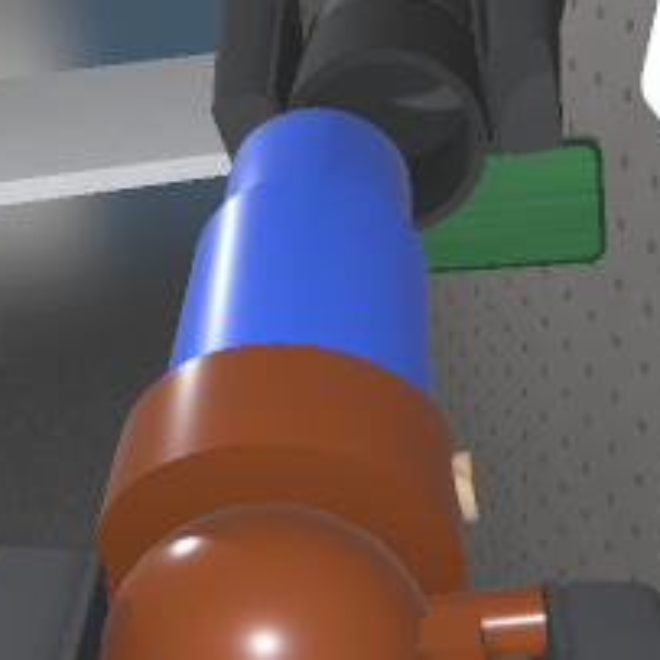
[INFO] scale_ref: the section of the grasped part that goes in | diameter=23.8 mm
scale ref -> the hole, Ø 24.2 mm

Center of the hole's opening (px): [383, 146]
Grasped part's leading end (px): [320, 185]
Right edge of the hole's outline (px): [472, 160]
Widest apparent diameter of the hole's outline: 179 px
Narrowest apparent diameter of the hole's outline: 162 px
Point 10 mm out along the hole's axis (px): [379, 181]
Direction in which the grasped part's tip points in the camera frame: [0.06, -0.64, 0.77]
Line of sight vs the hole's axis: 26°
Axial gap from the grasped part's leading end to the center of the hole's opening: 8 mm
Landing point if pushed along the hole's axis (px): [325, 158]
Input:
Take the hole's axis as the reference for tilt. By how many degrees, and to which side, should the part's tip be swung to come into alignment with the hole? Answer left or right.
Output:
3 degrees, right
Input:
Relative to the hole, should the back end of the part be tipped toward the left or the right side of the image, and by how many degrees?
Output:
Toward the left side, 3 degrees
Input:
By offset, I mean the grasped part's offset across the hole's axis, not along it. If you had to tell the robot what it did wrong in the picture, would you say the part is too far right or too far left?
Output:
I'd say it's too far left.
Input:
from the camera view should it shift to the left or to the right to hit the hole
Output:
to the right
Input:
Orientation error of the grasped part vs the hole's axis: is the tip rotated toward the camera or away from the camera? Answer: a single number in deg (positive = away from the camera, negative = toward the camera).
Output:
-3
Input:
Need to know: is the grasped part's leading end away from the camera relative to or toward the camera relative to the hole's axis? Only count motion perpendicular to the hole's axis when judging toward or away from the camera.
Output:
Away
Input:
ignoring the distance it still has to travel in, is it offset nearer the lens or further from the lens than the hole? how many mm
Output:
further from the lens, 3 mm
